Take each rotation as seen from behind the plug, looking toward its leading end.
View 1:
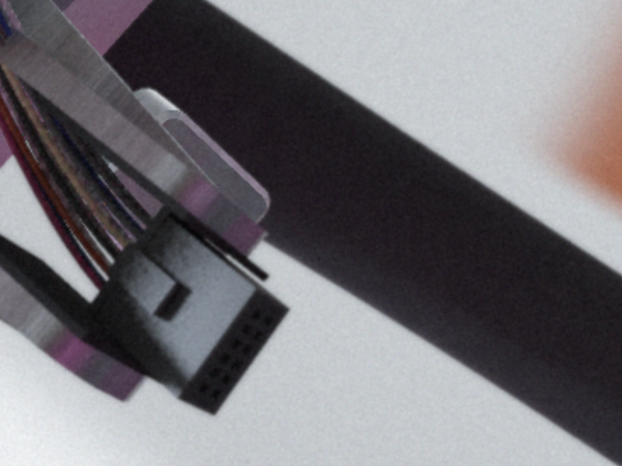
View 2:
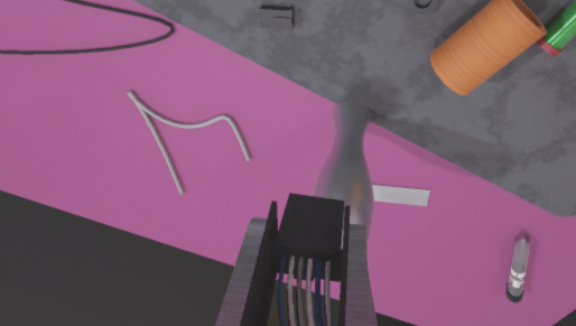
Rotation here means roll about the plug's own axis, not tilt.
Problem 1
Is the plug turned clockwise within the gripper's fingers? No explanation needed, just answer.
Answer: yes
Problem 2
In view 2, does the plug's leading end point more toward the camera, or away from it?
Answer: away
